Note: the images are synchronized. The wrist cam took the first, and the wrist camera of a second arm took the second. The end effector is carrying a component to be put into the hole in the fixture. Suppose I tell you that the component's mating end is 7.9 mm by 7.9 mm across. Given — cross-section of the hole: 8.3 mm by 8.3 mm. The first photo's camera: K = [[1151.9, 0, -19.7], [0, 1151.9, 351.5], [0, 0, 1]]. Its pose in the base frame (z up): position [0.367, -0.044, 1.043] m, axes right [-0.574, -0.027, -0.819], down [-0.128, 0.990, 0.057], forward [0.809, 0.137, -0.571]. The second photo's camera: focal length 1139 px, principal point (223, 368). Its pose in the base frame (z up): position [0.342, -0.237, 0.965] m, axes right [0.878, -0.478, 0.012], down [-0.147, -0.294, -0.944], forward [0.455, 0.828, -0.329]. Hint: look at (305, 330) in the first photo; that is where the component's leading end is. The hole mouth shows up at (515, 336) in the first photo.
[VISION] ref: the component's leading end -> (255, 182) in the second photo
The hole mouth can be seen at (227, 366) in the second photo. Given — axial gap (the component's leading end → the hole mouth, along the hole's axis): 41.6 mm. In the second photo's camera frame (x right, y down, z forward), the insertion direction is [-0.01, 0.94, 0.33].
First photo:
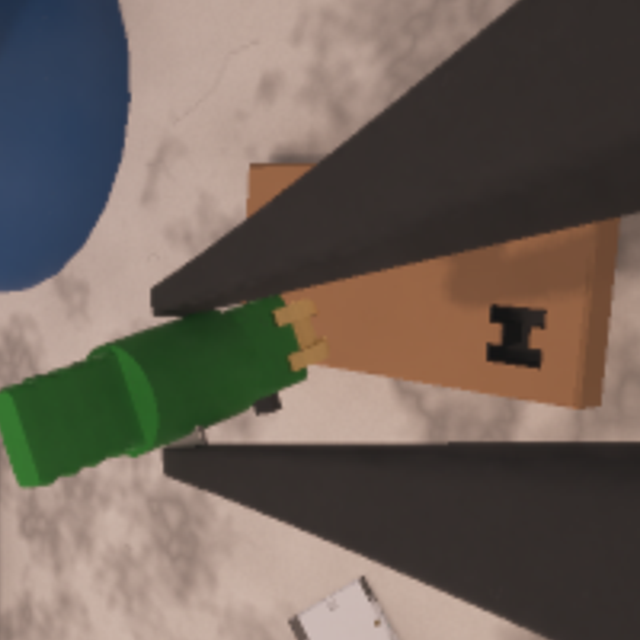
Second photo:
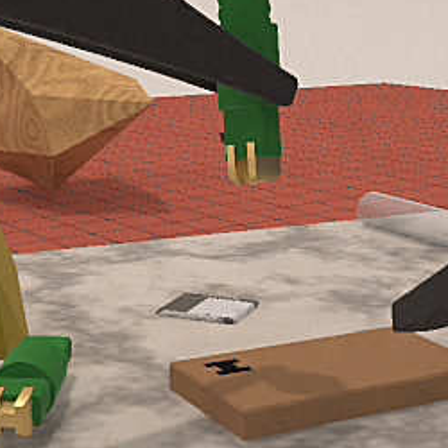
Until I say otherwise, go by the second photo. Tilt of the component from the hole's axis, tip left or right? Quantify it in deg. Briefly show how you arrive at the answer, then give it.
Tip at (255, 182)
30 mm back along its center line: (245, 38)
If it were straight, that would be at (258, 36)
The difference has a component of 12.3 px left
At about 4.82 px/mm, that's 12.3 / 4.82 = 2.6 mm
Its back end leans asin(2.6 / 30) = 5° that way, so its tip points right
Answer: 5 degrees right
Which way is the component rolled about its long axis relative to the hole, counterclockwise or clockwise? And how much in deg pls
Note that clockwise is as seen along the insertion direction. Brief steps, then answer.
Across its tip, its midline runs from (244, 183) to (266, 181)
Matched to the hole, that would run from (248, 183) to (262, 182)
So it's rolled about 18° counterclockwise
Answer: 18 degrees counterclockwise
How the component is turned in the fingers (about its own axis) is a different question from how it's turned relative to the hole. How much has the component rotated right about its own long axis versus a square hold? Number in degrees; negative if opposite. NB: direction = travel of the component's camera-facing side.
5
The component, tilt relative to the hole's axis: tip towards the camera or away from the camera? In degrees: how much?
12 degrees towards
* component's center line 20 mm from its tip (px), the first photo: (194, 372)
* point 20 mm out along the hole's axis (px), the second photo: (228, 280)
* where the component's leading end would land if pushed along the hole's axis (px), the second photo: (251, 366)
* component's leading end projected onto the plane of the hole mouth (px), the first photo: (486, 317)
